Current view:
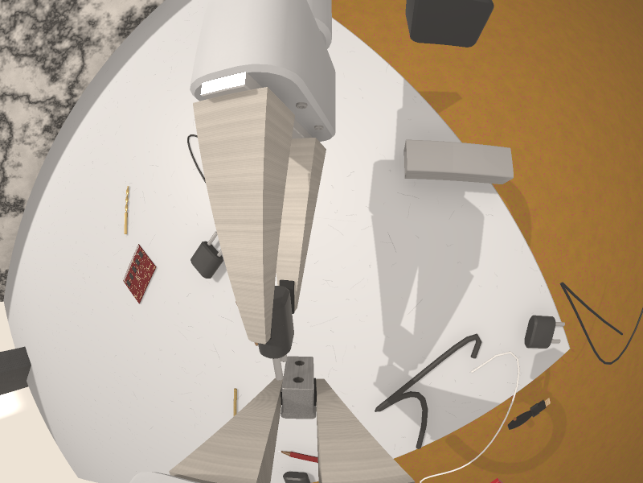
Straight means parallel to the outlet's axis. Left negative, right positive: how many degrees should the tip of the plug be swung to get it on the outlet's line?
-5°

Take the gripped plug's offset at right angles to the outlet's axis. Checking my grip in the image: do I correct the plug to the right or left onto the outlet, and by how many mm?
Right, 10 mm

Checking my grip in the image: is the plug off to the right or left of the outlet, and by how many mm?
Left, 10 mm

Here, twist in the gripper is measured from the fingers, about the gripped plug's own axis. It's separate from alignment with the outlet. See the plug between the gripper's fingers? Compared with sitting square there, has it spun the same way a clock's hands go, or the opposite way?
It has spun the opposite way to a clock's hands, by 12°.

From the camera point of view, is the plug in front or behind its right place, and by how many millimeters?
In front, 2 mm
